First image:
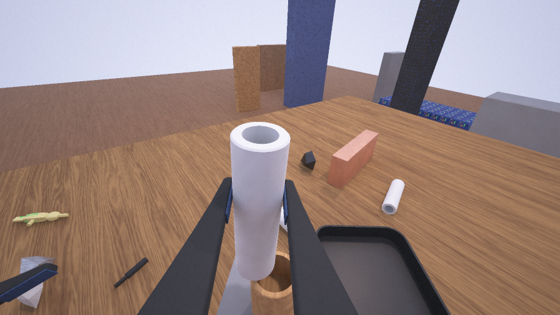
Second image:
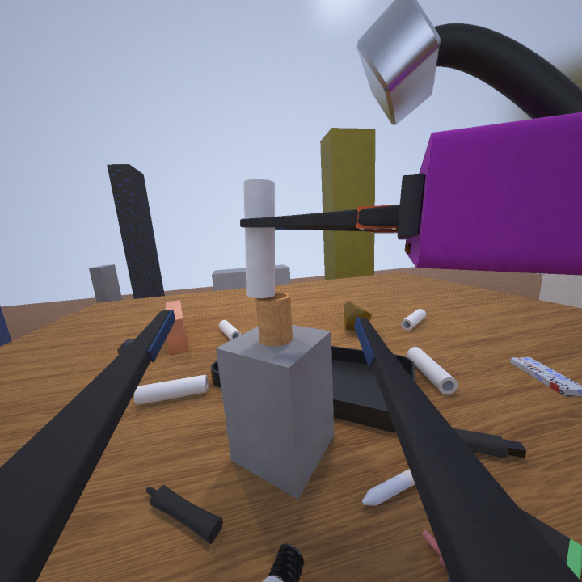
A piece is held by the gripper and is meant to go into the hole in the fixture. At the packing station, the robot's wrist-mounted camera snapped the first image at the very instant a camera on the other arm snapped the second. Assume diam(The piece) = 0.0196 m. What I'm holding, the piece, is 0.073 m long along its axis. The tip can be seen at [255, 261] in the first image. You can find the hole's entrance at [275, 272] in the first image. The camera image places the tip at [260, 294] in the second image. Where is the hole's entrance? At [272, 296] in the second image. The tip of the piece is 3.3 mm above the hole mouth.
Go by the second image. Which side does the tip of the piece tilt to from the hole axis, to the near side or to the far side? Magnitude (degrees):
0.6° to the near side
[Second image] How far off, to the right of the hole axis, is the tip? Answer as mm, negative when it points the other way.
-8.3
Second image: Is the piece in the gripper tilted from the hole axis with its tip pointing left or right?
left
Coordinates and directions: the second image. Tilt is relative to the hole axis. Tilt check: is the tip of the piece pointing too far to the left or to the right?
left
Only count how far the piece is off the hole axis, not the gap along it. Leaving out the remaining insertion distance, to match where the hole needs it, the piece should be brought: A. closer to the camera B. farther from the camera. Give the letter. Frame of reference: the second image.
B
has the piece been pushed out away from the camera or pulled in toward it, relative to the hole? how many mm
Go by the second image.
pulled in toward the camera, 6.8 mm
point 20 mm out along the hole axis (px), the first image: [276, 245]
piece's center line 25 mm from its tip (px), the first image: [256, 229]
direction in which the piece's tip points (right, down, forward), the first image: [-0.08, 0.82, 0.56]
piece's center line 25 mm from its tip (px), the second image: [260, 258]
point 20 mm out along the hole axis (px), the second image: [270, 268]
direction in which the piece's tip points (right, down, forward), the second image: [-0.01, 0.98, 0.20]
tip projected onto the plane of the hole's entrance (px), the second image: [261, 299]
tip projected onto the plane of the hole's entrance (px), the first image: [255, 265]
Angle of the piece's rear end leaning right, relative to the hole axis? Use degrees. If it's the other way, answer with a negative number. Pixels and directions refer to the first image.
2.6
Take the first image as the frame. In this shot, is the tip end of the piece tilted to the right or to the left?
It's tilted to the left.
